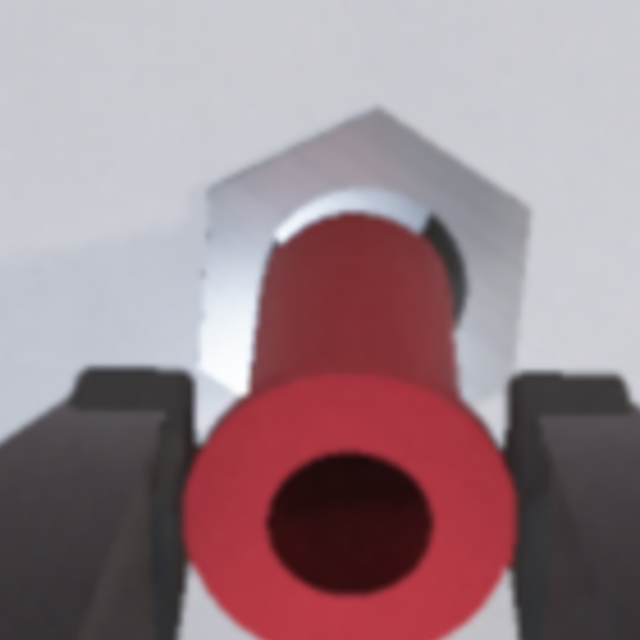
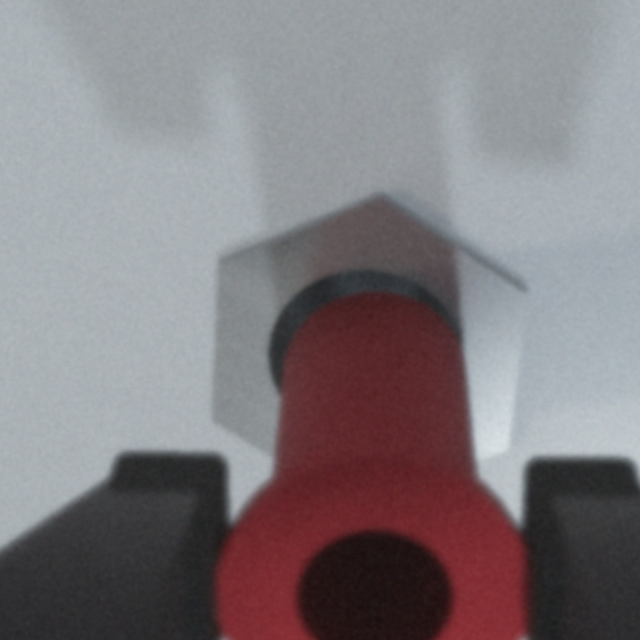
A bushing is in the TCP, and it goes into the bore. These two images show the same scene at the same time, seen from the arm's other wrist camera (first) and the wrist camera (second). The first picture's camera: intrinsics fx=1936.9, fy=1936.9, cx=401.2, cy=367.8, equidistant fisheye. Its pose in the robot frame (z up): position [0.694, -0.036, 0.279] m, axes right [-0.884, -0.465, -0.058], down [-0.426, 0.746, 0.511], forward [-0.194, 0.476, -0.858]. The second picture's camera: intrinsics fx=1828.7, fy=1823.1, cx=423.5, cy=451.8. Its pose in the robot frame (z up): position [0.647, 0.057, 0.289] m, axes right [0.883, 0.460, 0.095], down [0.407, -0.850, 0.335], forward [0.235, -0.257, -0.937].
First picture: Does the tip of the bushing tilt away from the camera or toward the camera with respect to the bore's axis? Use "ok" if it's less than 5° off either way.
ok
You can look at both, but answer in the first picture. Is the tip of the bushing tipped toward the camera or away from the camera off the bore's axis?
toward
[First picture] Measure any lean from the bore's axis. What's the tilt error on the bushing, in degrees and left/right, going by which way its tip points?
3.6° right
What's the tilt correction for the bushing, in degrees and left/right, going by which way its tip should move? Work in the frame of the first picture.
3.6° left
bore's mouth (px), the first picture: (364, 289)
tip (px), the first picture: (354, 301)
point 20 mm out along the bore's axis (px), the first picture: (381, 392)
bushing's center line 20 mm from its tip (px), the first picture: (351, 430)
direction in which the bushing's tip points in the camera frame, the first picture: [-0.01, -0.41, 0.91]
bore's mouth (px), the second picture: (366, 359)
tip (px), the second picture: (375, 377)
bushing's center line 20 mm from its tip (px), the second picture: (375, 505)
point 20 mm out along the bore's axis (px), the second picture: (347, 501)
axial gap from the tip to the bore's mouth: 2.7 mm
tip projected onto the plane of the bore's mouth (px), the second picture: (377, 360)
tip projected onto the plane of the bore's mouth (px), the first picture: (352, 289)
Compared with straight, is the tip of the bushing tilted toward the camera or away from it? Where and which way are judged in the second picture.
The tip is tilted 4.4° away from the camera.
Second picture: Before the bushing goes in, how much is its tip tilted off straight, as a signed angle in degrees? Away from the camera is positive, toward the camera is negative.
+4.4°
